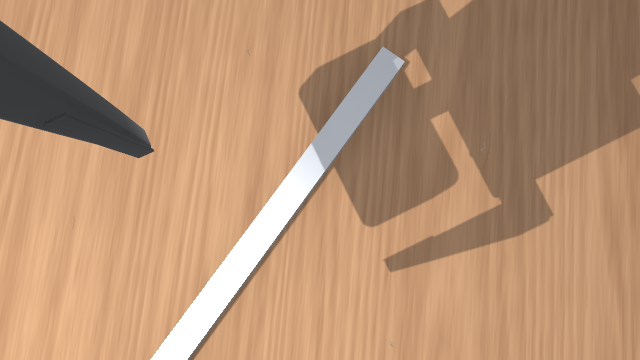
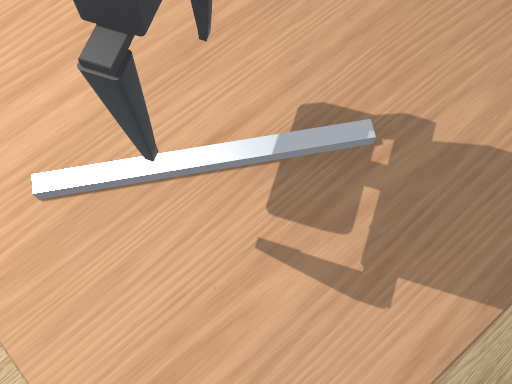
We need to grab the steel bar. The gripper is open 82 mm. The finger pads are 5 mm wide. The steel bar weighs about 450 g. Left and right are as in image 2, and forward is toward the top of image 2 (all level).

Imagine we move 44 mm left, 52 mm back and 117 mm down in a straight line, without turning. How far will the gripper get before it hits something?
About 120 mm
